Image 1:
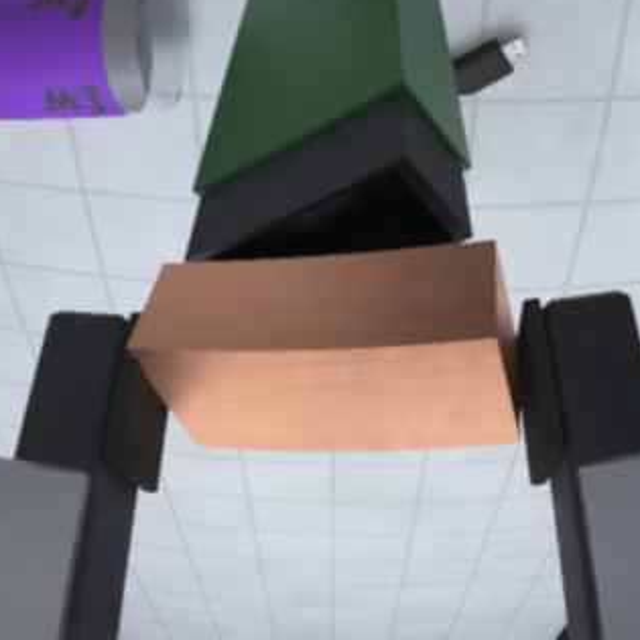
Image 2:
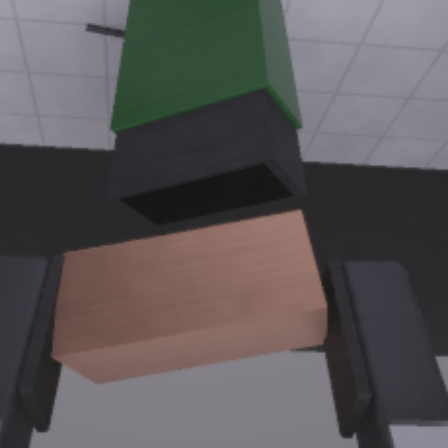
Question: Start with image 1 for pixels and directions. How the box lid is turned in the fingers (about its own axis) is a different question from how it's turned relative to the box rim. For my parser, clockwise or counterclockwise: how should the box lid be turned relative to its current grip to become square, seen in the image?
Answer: clockwise
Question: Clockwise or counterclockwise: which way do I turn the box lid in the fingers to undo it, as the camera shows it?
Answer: clockwise
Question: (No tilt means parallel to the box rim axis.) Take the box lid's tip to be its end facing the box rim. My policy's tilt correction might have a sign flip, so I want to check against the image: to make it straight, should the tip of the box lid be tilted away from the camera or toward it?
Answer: The tip should be tilted away from the camera.
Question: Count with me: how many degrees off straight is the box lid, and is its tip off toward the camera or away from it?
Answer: 2 degrees, toward the camera.
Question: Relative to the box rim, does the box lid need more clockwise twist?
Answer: No.
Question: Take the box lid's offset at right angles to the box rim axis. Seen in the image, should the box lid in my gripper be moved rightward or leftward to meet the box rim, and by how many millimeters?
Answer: Leftward, 3 mm
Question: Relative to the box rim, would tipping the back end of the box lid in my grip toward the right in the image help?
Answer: Yes
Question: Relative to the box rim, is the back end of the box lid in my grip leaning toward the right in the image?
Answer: No
